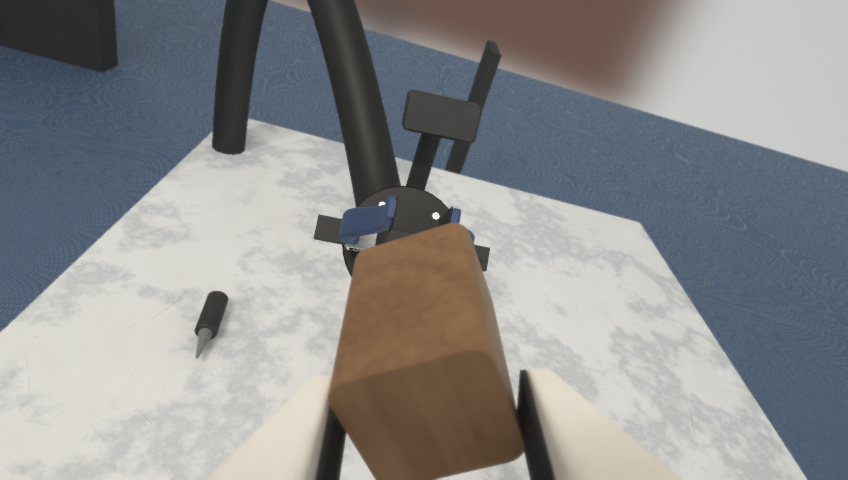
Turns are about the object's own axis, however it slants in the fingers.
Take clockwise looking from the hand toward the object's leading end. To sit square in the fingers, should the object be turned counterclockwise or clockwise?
Clockwise
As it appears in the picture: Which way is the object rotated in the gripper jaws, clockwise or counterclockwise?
Counterclockwise
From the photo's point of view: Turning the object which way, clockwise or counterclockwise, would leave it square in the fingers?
Clockwise
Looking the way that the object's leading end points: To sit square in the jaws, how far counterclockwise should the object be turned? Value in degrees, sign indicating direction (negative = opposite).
-17
